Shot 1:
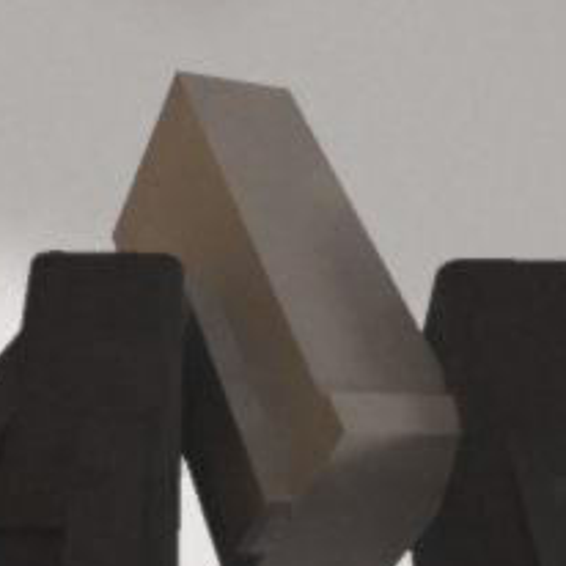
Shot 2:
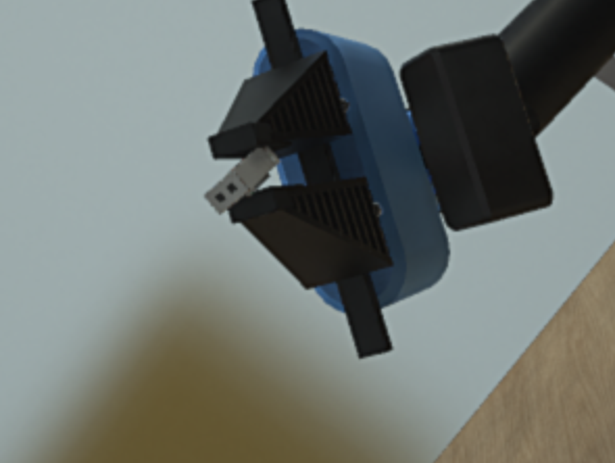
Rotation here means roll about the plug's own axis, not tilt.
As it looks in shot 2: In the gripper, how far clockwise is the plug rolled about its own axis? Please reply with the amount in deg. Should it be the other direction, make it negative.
-20
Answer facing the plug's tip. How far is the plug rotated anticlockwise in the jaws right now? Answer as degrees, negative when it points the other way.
+20
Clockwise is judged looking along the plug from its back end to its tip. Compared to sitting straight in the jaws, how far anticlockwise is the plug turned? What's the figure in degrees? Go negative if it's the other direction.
-20
